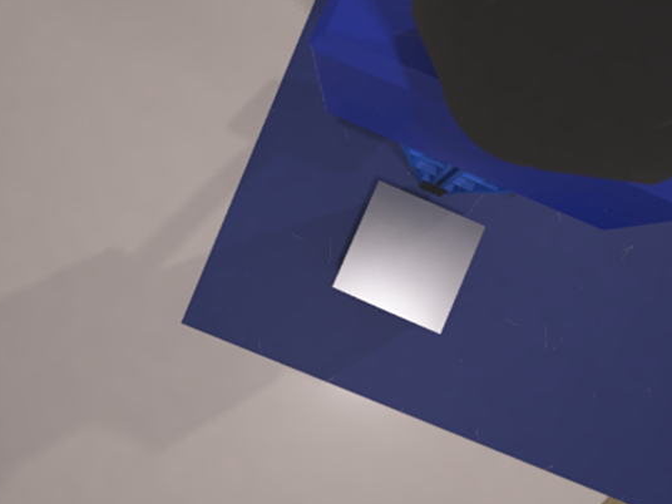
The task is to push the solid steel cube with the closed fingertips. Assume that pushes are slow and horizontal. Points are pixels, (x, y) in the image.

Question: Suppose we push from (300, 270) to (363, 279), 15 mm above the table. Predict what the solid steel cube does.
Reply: It slides, and turns counterclockwise by about 25° (seen from above).
